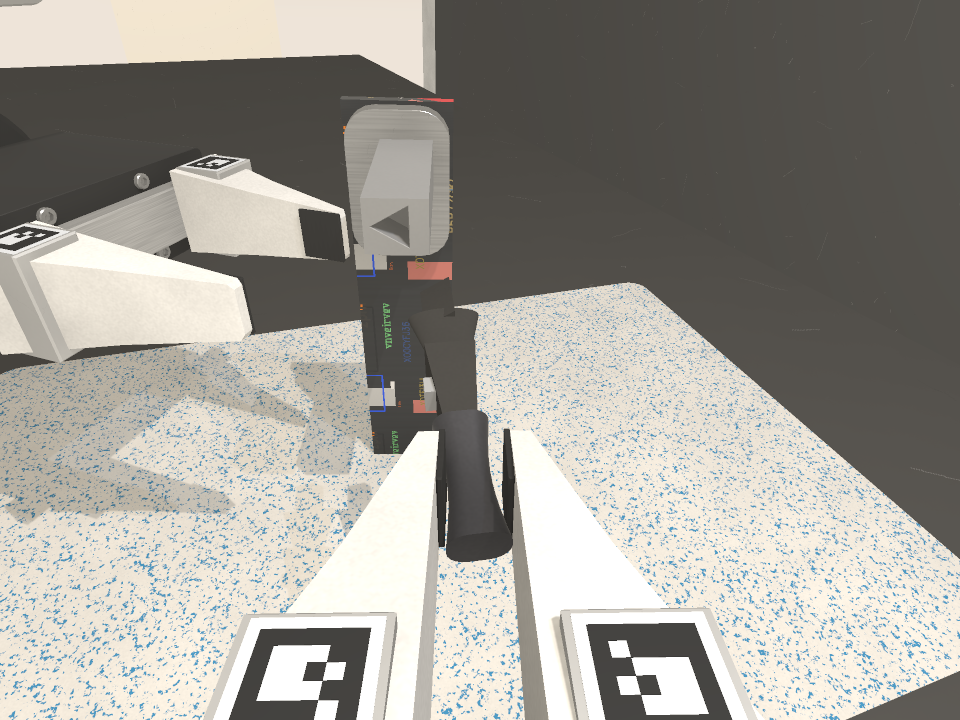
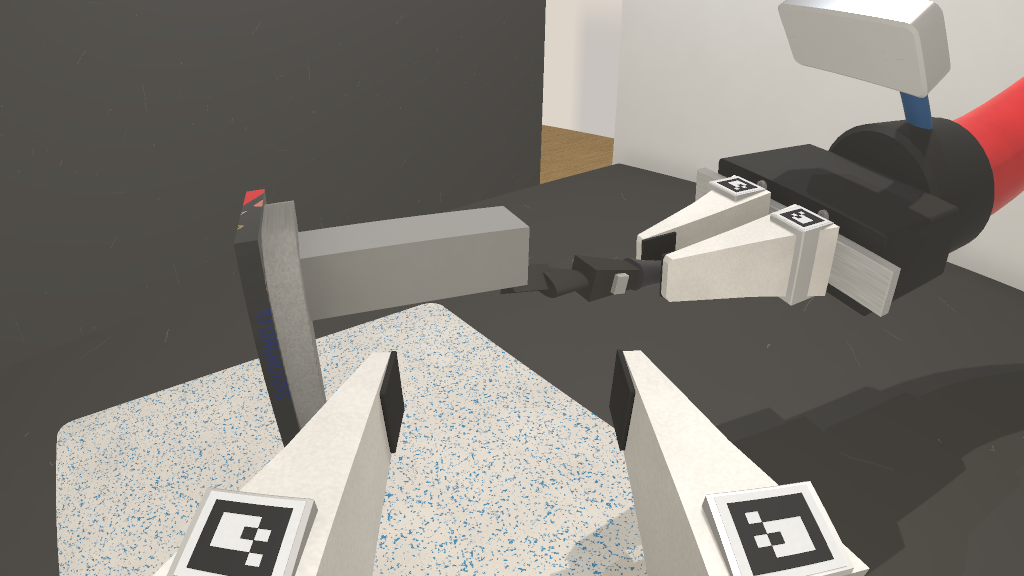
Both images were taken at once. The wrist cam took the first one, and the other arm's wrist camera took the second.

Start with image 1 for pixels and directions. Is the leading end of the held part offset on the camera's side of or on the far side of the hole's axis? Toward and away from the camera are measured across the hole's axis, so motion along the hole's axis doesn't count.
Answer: Far side
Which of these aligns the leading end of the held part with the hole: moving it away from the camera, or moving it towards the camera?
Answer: Towards
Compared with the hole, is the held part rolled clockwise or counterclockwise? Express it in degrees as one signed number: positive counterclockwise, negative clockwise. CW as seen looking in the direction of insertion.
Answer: 2
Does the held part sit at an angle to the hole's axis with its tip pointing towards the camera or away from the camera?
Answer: Towards
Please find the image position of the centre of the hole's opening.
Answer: x=395, y=227
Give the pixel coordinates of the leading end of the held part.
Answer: x=439, y=290
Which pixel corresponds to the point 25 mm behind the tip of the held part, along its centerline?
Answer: x=449, y=355
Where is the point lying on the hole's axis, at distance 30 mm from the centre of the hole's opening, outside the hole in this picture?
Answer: x=385, y=285
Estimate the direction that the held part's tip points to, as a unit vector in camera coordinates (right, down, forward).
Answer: [-0.14, -0.68, 0.72]
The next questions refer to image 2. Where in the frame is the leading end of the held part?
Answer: x=506, y=284
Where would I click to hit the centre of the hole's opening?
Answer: x=515, y=244
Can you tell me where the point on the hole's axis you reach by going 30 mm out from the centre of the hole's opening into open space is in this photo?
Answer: x=617, y=230
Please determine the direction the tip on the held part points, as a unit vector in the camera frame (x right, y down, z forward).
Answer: [-0.87, 0.07, -0.49]
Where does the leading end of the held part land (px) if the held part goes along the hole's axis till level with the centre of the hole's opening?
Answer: x=498, y=285
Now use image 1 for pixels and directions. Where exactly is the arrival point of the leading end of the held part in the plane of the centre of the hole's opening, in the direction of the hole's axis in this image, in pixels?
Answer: x=439, y=286
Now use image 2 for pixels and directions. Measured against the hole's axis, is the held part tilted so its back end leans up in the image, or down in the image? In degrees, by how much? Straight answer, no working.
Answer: 4° down
